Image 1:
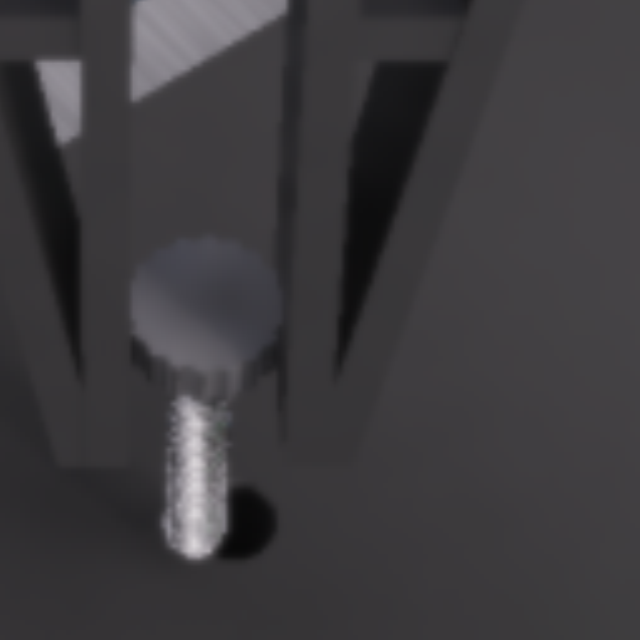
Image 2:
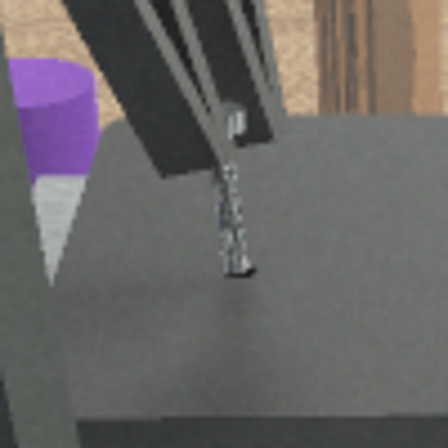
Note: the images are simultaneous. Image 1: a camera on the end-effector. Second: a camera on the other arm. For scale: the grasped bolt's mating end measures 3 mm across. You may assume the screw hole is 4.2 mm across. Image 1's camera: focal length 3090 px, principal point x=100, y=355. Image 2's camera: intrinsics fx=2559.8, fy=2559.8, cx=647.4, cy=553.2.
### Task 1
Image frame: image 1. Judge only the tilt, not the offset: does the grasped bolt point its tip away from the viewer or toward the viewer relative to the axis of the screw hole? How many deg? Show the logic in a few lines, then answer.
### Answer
If it were straight, the grasped bolt would be seen about 24° from end-on
It's seen about 29° from end-on
Its back end leans 29 - 24 = 5° away from the viewer, so its tip points toward the viewer
So: Toward, 5°
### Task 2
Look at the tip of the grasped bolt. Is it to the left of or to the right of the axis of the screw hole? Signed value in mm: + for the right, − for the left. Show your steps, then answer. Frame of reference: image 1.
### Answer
Tip at x=193, y=532, screw hole at x=233, y=520
Gap along the axis ≈ 1.3 mm
Pushed straight in, it lands at x=192, y=543
Its miss has a component of 38.1 px to the left
Scale that way ≈ 19.78 px/mm
Offset = 38.1 / 19.78 = 1.9 mm
So: -1.9
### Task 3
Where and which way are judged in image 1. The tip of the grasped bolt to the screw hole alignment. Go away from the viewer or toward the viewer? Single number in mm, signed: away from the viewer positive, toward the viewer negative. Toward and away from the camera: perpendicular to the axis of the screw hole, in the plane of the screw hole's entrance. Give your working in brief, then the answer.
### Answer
Image 1: tip at x=193, y=532, screw hole at x=233, y=520
Image 2: tip at x=237, y=269, screw hole at x=240, y=270
Let g be the gap along the axis, d the offset away from image 1's camera, and s the offset to the right in image 1
s ≈ -1.9 mm
In image 1 it looks -0.8 mm out along the axis: 0.41 g + 0.91 d + 0.01 s = -0.8
In image 2 it looks 0.2 mm out along the axis: 0.91 g + 0.29 d + 0.29 s = 0.2
Solving: g = 1.3 mm, d = -1.4 mm
So: +1.4
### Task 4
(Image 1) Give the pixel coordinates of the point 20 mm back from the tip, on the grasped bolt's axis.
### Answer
x=205, y=312
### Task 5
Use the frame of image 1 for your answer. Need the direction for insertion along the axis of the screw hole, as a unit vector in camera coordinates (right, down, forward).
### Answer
[0.00, 0.46, 0.89]
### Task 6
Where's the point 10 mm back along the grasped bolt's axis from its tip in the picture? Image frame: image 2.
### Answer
x=226, y=193
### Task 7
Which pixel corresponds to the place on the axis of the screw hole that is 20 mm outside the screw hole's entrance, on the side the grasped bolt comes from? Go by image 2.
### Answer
x=230, y=121
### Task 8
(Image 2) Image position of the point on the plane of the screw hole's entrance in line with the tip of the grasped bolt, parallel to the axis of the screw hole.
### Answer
x=237, y=278
